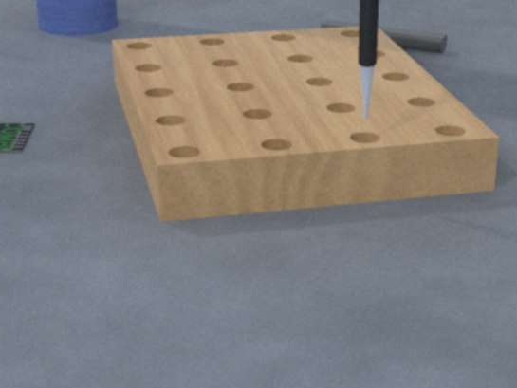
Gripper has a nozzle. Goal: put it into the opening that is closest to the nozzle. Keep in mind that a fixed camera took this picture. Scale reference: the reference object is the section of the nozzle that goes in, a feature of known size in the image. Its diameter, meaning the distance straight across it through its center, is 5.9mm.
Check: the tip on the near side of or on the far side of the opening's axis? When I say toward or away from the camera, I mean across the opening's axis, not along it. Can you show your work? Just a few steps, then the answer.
Tip at [365, 118], opening at [365, 137]
Gap along the axis ≈ 10.4 mm
Pushed straight in, it lands at [364, 142]
Its miss has a component of 4.8 px to the near side
Scale that way ≈ 0.87 px/mm
Offset = 4.8 / 0.87 = 5.5 mm
=> Near side
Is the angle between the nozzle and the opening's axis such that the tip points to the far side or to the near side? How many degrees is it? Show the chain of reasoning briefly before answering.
If it were straight, the nozzle would be seen about 70° from end-on
It's seen about 71° from end-on
Its upper end leans 71 - 70 = 1° to the far side, so its tip points to the near side
=> Near side, 1 degree
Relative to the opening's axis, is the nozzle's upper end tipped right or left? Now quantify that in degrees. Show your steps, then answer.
Tip at [365, 118]
30 mm back along its center line: [367, 44]
If it were straight, that would be at [368, 44]
The difference has a component of 0.1 px left
At about 2.55 px/mm, that's 0.1 / 2.55 = 0.0 mm
Its upper end leans asin(0.0 / 30) = 0° that way
=> 0 degrees
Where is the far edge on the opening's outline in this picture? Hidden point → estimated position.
[365, 132]
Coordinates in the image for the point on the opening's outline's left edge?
[349, 137]
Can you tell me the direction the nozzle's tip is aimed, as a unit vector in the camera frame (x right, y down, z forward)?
[-0.02, 0.88, 0.47]
